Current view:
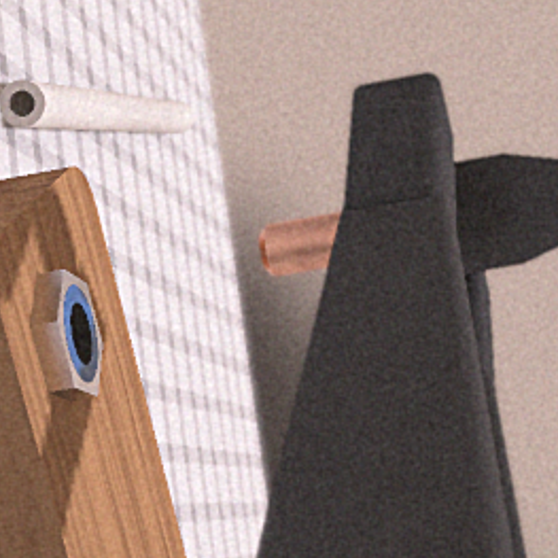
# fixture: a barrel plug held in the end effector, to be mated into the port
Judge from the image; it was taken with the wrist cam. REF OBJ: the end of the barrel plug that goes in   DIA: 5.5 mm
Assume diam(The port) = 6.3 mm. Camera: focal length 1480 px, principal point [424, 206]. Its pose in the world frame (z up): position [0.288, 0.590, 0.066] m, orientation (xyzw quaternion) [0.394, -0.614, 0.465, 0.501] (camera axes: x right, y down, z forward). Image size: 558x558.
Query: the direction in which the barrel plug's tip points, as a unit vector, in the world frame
[-0.01, -0.05, -1.00]

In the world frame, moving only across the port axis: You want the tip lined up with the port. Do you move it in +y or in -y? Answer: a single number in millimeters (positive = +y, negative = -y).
8

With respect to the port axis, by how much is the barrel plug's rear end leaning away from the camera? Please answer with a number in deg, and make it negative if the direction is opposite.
-2.9

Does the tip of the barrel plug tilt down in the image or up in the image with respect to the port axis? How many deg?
Up, 0.4 degrees

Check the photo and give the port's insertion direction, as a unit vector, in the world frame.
[0.00, 0.00, -1.00]

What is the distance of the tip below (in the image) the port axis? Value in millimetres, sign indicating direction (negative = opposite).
-5

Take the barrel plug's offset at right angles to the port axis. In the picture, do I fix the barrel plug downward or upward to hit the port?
Fix it downward in the picture.

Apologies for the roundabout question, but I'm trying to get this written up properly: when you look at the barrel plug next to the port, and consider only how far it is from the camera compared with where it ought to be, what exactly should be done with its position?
Move it closer to the camera

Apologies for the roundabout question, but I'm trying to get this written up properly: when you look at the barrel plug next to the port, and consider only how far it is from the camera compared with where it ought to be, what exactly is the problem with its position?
It's too far from the camera
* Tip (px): [264, 251]
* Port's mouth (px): [81, 333]
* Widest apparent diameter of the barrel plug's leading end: 37 px
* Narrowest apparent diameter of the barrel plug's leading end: 8 px
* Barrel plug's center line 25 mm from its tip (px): [506, 209]
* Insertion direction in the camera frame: [-0.98, 0.18, 0.06]
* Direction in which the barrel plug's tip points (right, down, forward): [-0.98, 0.17, 0.11]
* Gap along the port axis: 18 mm
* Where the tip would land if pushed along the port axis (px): [92, 282]
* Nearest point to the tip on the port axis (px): [261, 301]
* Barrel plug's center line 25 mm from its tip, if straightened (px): [506, 208]
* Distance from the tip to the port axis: 8 mm
